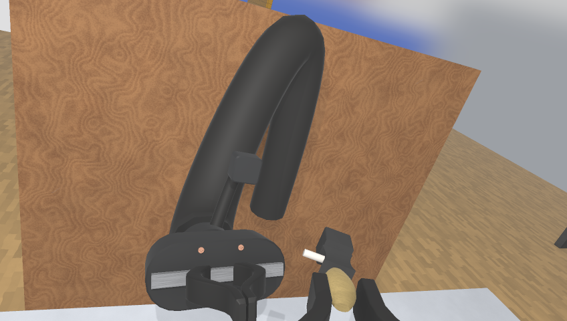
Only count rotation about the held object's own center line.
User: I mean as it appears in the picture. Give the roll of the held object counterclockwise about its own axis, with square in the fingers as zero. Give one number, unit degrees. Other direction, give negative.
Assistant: -13
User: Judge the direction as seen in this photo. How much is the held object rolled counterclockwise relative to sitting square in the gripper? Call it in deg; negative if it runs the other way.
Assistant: -13
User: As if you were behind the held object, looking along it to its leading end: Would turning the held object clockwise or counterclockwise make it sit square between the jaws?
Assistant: Counterclockwise
